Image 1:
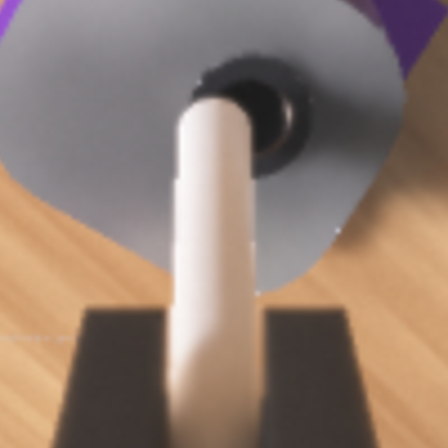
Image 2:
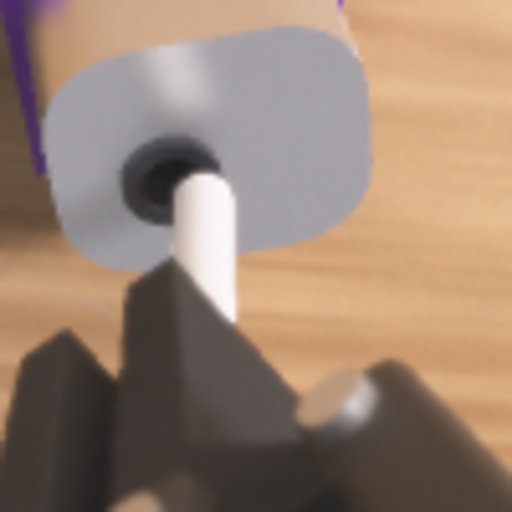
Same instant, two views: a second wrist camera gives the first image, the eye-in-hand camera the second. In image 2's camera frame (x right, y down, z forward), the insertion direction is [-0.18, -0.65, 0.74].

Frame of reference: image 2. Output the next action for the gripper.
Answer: Swing the gripped round peg's back end 7 degrees to the right and 12 degrees away from the viewer, pivoting on its tip. Shift the gripped round peg 3 mm to the left and 1 mm away from the viewer. Then guide it straight in.

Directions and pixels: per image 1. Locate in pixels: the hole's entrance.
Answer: [250, 118]

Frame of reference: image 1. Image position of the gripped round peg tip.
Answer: [215, 131]

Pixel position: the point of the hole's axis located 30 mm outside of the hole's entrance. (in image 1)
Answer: [252, 223]

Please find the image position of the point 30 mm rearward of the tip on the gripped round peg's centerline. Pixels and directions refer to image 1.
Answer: [215, 340]

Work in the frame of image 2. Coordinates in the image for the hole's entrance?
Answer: [172, 186]

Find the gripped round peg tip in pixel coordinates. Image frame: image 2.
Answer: [203, 200]

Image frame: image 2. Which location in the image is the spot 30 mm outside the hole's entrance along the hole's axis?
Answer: [220, 383]

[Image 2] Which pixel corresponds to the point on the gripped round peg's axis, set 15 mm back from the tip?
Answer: [202, 273]

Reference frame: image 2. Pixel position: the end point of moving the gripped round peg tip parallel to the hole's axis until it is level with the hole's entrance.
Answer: [195, 171]

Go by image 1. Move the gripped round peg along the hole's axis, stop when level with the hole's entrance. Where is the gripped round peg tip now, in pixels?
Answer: [216, 117]

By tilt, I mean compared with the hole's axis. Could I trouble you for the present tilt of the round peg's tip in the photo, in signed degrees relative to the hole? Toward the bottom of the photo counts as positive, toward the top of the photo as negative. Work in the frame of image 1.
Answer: -14°

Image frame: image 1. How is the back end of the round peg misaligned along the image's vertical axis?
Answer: Tilted down
